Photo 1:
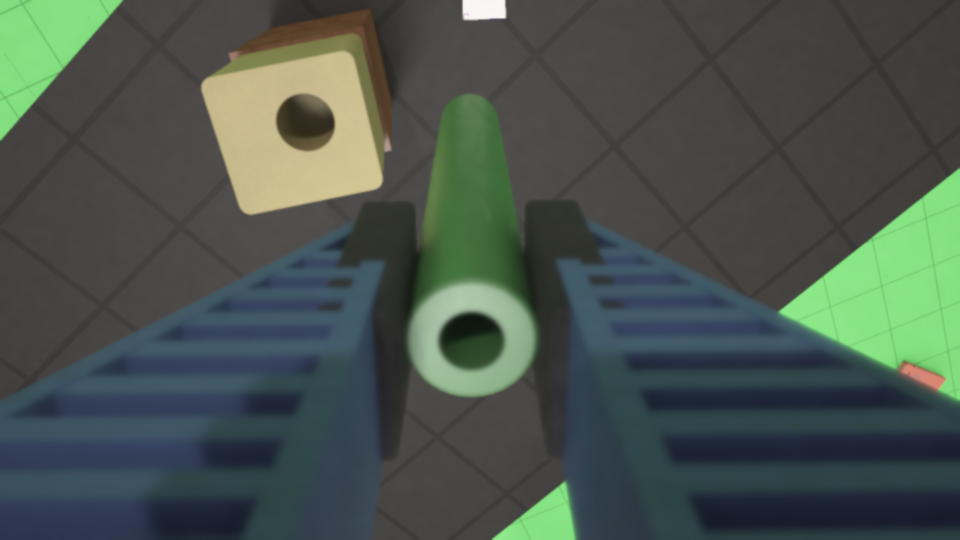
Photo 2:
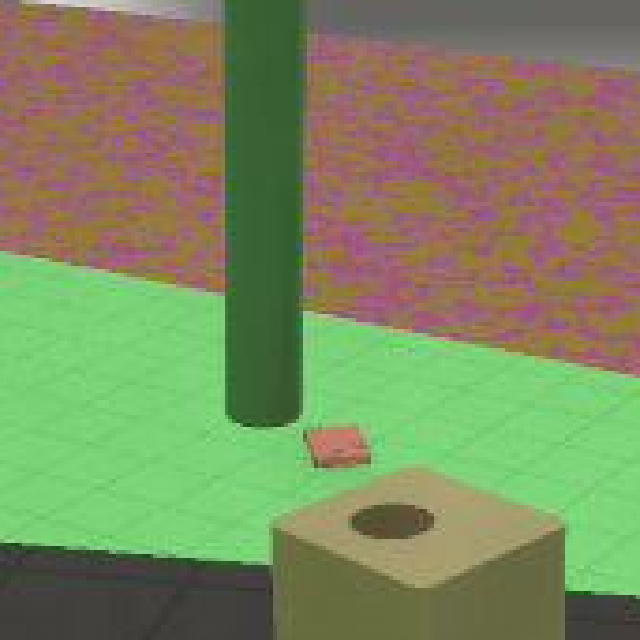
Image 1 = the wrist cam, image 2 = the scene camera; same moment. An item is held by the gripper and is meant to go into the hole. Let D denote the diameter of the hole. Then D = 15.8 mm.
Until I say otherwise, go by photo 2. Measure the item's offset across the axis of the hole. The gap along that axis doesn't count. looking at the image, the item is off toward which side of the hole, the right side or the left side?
the left side
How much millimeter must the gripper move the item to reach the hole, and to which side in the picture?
23.6 mm to the right
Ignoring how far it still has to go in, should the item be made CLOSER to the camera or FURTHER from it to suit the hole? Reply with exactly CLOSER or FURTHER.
CLOSER
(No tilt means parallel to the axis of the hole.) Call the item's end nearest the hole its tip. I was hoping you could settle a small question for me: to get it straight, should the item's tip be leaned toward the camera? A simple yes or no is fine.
Yes
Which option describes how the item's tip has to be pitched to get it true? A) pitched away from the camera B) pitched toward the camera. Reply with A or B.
B
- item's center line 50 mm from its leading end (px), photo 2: (264, 170)
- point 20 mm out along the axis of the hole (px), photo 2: (390, 418)
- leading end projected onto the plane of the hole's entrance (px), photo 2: (264, 448)
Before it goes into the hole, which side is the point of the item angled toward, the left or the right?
It's angled toward the left.
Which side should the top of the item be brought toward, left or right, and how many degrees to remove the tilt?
Left, 2°
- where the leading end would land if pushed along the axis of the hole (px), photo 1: (466, 117)
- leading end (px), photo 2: (263, 411)
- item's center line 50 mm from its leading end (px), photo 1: (470, 173)
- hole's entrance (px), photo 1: (305, 122)
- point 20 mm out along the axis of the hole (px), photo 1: (296, 139)
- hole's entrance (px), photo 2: (392, 521)
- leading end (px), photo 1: (469, 123)
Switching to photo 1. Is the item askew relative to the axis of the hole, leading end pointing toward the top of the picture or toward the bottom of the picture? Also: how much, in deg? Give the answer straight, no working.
0°
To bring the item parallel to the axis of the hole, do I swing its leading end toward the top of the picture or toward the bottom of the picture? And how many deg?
0°
